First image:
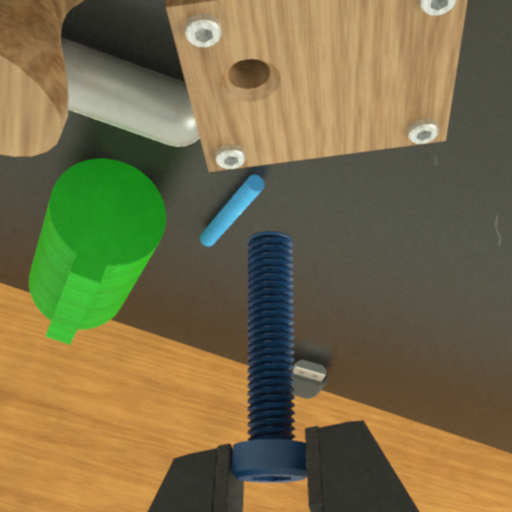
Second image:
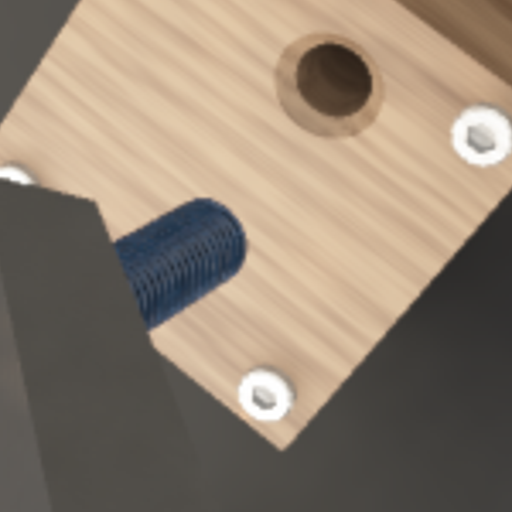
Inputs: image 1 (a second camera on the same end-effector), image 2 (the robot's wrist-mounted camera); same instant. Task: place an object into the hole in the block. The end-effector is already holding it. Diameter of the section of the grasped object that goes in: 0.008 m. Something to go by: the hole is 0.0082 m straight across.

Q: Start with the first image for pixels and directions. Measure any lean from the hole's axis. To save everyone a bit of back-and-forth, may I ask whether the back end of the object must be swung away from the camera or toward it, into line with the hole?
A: Toward

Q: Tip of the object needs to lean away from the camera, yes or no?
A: Yes

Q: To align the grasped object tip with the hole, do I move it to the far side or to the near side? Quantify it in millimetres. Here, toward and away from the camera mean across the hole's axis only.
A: 1.1 mm to the far side

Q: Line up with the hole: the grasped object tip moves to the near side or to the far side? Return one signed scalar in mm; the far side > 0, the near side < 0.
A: 1.1

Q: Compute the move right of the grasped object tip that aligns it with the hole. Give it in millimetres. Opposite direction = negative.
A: -0.5
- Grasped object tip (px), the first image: [270, 239]
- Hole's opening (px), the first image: [249, 81]
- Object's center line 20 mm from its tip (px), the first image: [270, 351]
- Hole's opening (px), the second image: [328, 86]
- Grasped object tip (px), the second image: [208, 240]
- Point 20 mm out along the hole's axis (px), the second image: [263, 158]
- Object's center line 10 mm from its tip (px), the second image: [158, 270]
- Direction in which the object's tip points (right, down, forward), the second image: [0.52, -0.17, 0.84]
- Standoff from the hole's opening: 36.3 mm
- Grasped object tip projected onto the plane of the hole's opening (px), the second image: [334, 96]
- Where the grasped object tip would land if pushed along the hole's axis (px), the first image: [252, 76]
